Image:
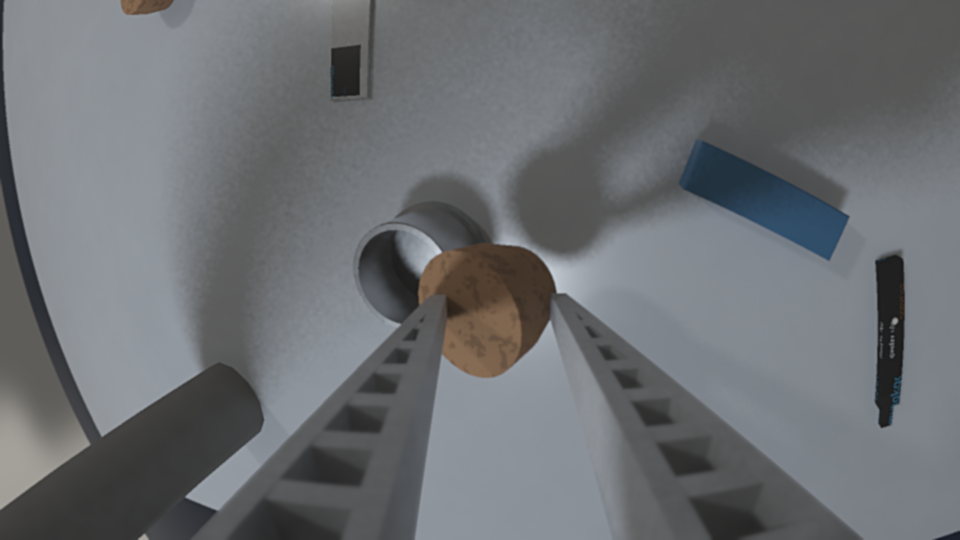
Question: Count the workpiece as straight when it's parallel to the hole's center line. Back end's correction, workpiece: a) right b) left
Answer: a
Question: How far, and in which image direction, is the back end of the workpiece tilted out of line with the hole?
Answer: 21° to the left
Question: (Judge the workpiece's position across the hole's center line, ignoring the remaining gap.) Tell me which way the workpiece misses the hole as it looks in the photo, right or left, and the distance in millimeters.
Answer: Right, 40.3 millimeters
